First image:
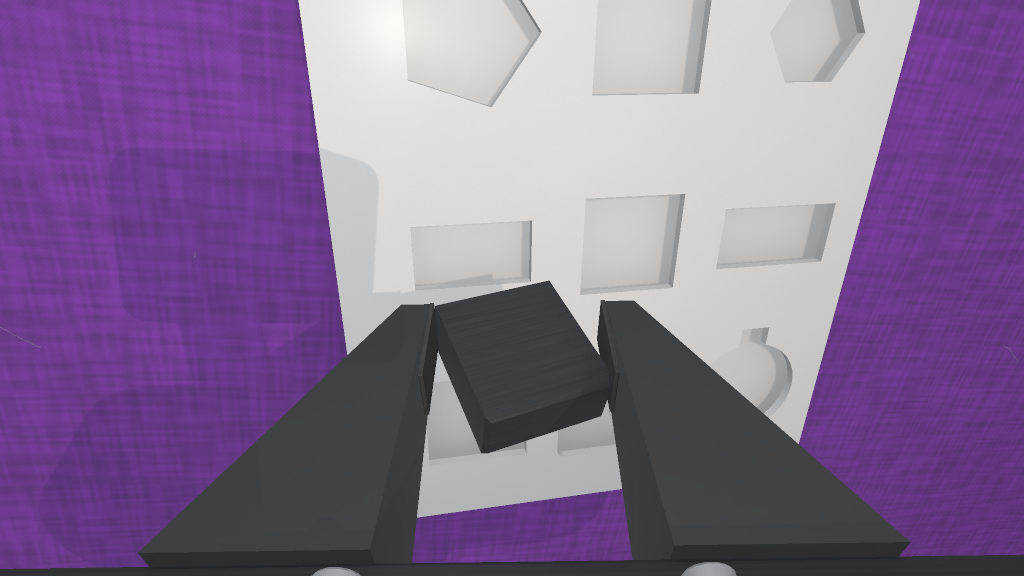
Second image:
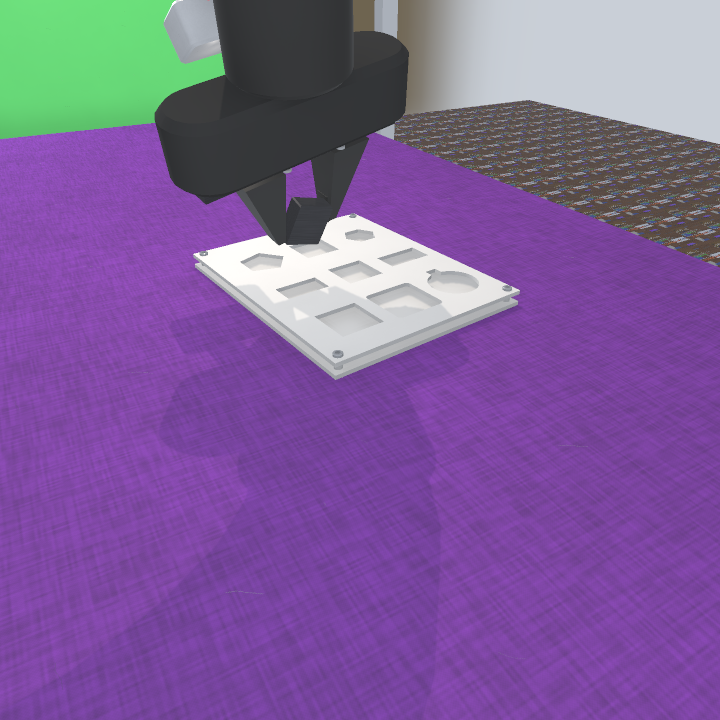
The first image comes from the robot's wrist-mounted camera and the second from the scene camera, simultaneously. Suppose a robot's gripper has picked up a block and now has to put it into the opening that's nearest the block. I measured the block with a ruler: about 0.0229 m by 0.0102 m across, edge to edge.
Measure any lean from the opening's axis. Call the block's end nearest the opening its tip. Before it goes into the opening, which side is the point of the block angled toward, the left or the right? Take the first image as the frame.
It's angled toward the left.

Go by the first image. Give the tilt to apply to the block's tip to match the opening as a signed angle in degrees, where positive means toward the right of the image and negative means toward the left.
+8°

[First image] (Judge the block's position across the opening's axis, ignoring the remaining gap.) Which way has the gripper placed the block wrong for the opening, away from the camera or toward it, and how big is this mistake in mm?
Toward the camera, 1 mm.

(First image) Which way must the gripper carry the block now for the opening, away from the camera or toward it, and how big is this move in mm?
Away from the camera, 1 mm.

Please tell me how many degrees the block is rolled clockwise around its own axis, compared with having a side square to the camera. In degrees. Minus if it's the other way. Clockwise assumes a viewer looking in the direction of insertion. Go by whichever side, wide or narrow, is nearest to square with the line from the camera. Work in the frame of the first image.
+24

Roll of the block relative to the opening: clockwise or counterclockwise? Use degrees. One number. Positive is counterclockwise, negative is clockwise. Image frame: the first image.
0

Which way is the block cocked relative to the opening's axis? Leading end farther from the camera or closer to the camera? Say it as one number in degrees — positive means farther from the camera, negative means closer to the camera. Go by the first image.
-22

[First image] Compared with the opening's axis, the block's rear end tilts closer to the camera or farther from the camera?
Farther
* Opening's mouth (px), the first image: [473, 255]
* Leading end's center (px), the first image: [490, 309]
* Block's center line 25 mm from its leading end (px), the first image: [546, 412]
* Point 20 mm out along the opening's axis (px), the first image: [484, 290]
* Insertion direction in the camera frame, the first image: [-0.18, -0.41, 0.89]
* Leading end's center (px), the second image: [298, 240]
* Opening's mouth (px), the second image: [302, 287]
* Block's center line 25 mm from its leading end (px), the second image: [312, 204]
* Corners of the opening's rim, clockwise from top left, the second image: [275, 289], [314, 277], [329, 286], [288, 299]
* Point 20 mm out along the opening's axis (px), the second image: [300, 257]
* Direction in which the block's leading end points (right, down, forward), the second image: [-0.38, 0.70, 0.60]
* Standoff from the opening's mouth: 31 mm
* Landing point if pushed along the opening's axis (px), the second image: [300, 287]
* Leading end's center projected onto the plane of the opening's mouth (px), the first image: [471, 251]

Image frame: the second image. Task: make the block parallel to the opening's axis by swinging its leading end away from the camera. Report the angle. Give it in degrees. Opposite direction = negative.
-10
